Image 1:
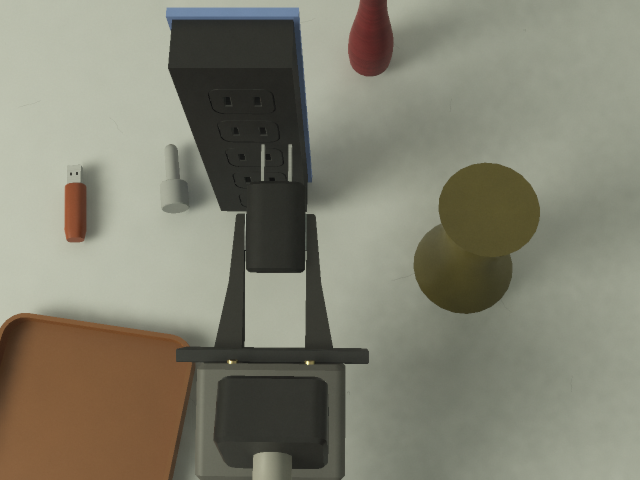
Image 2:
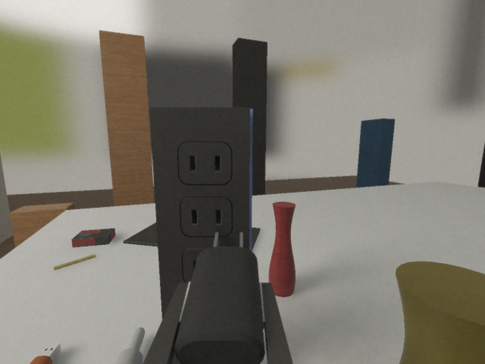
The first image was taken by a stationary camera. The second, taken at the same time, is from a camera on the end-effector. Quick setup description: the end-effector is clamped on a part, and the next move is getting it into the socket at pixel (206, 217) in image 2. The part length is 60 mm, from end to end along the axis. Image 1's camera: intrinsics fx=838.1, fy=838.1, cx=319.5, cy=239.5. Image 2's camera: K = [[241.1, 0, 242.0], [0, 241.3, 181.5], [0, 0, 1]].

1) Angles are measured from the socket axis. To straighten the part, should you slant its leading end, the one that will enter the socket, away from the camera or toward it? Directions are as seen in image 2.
away
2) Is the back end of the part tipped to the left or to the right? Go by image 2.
right
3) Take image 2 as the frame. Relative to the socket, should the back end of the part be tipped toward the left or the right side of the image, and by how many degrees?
Toward the left side, 4 degrees
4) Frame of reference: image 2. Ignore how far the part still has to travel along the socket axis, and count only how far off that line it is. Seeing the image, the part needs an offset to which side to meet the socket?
The left
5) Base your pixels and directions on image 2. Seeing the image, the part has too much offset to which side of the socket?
The right
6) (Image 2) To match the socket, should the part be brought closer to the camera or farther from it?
Closer
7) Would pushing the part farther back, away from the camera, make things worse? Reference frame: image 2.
Yes
